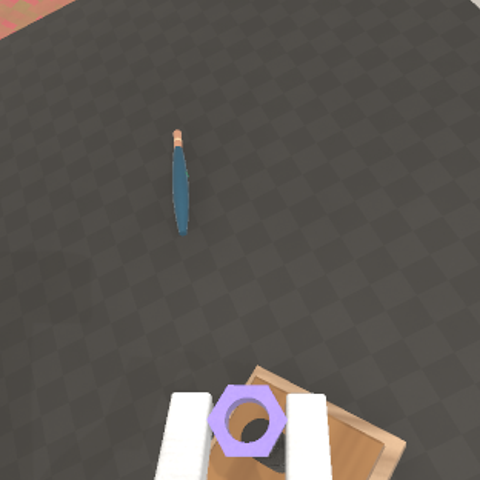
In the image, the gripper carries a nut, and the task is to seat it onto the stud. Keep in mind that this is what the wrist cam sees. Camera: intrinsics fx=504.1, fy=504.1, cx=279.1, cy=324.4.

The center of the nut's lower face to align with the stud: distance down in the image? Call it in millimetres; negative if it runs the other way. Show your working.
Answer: Leading end at (249, 423), stud at (259, 437)
Gap along the axis ≈ 2.2 mm
Pushed straight on, it lands at (251, 425)
Its miss has a component of 12.3 px up in the image
Scale that way ≈ 4.04 px/mm
Offset = 12.3 / 4.04 = 3.0 mm
So: 3.0

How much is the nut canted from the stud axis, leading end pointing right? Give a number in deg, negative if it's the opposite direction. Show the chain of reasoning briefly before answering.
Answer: Leading end at (249, 423)
10 mm back along its center line: (246, 419)
If it were straight, that would be at (236, 413)
The difference has a component of 9.8 px right
At about 4.24 px/mm, that's 9.8 / 4.24 = 2.3 mm
Its rear end leans asin(2.3 / 10) = 13° that way, so its leading end points left
So: -13

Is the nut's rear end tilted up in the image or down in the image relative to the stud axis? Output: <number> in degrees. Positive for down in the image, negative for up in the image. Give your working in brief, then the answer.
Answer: Leading end at (249, 423)
10 mm back along its center line: (246, 419)
If it were straight, that would be at (236, 413)
The difference has a component of 6.1 px down in the image
At about 4.35 px/mm, that's 6.1 / 4.35 = 1.4 mm
Its rear end leans asin(1.4 / 10) = 8° that way, so its leading end points up in the image
So: 8

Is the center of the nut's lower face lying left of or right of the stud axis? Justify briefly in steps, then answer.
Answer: Leading end at (249, 423), stud at (259, 437)
Gap along the axis ≈ 2.2 mm
Pushed straight on, it lands at (251, 425)
Its miss has a component of 7.6 px left
Scale that way ≈ 3.91 px/mm
Offset = 7.6 / 3.91 = 1.9 mm
So: left

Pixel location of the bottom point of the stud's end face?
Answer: (258, 457)

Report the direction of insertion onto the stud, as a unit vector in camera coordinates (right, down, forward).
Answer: [0.23, 0.40, 0.89]

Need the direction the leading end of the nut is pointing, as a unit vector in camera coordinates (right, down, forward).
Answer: [-0.01, 0.28, 0.96]
